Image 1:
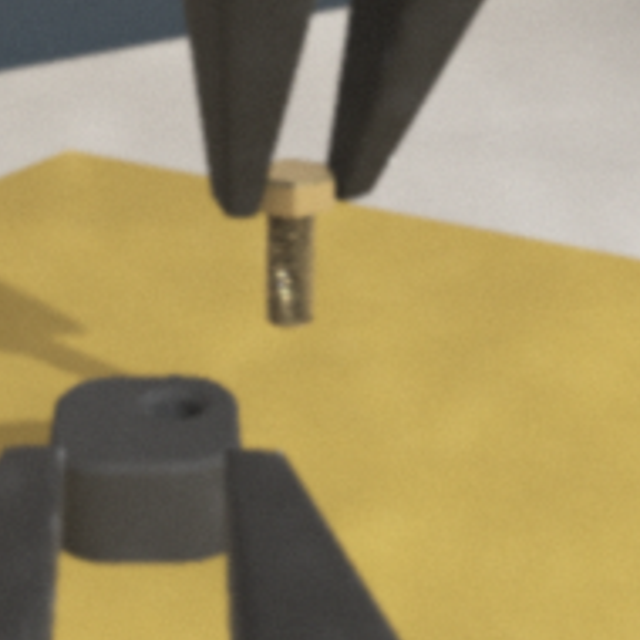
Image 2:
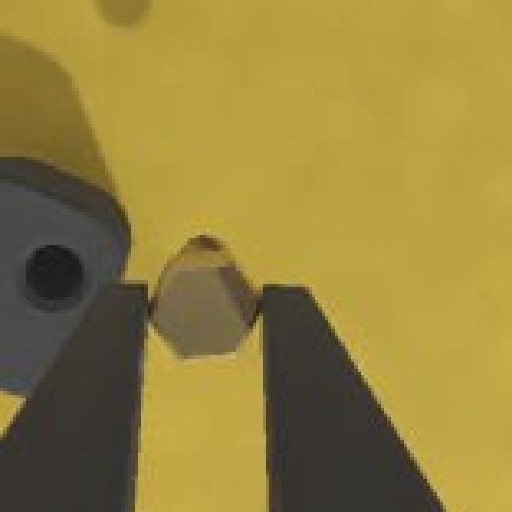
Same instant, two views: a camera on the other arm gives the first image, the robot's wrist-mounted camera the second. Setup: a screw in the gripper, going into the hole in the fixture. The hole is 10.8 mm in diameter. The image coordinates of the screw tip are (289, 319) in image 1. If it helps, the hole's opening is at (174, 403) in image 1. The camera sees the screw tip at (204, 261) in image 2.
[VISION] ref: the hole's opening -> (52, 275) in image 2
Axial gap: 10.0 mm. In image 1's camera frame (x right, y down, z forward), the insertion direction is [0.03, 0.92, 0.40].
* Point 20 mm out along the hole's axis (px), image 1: (172, 307)
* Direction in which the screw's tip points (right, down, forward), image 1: [0.02, 0.92, 0.40]
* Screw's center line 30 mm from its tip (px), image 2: (204, 310)

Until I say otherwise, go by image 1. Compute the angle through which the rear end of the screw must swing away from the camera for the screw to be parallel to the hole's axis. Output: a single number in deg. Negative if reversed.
0
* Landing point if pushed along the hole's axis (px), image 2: (204, 248)

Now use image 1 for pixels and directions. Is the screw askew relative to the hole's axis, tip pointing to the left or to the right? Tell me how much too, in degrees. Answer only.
0°
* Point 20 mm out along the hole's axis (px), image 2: (37, 305)
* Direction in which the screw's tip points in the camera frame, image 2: [0.00, -0.19, 0.98]
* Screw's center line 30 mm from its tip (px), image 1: (291, 176)
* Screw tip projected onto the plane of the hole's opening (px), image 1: (288, 365)

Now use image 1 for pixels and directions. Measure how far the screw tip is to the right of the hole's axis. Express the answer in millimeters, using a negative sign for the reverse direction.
22.7

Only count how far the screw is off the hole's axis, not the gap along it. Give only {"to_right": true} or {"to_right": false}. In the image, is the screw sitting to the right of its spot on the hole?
{"to_right": true}

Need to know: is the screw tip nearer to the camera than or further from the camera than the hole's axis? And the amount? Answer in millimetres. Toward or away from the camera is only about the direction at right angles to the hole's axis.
Further, 17.2 mm

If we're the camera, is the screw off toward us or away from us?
away from us

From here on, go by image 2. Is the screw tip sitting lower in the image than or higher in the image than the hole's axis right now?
Higher
